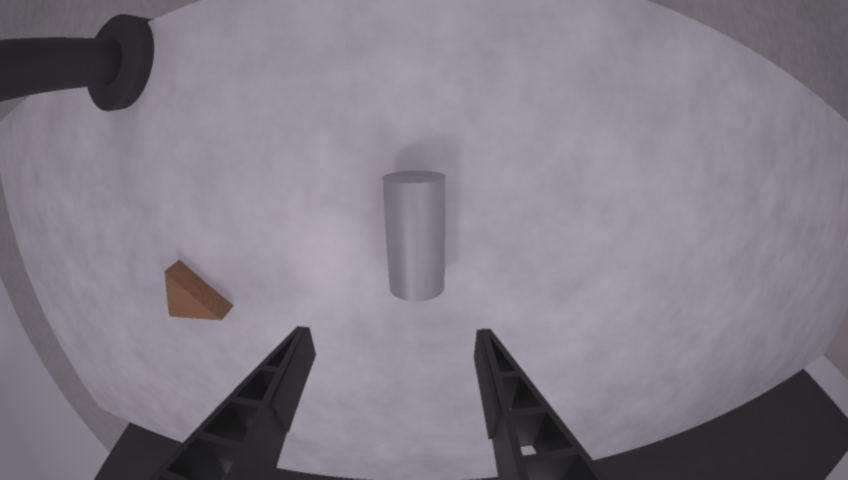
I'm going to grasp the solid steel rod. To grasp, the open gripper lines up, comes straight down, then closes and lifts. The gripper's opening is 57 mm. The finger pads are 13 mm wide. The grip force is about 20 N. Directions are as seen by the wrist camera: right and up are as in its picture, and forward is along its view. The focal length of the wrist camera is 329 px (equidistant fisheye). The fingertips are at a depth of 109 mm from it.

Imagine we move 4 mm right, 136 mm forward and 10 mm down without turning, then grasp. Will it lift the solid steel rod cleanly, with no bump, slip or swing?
No.
